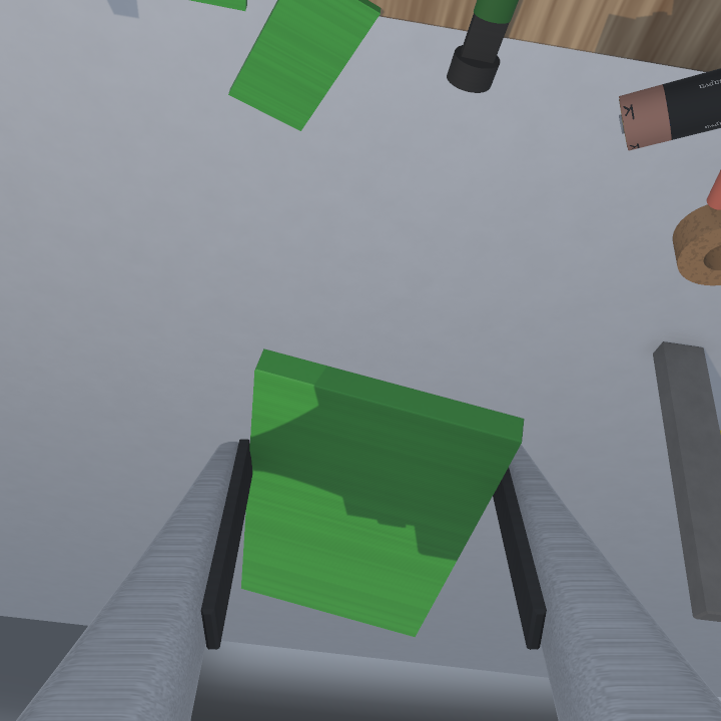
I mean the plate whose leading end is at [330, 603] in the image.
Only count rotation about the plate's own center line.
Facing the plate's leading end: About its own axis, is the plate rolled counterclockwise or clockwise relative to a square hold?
counterclockwise

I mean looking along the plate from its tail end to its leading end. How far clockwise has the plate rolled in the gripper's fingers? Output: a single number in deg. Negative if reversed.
+13
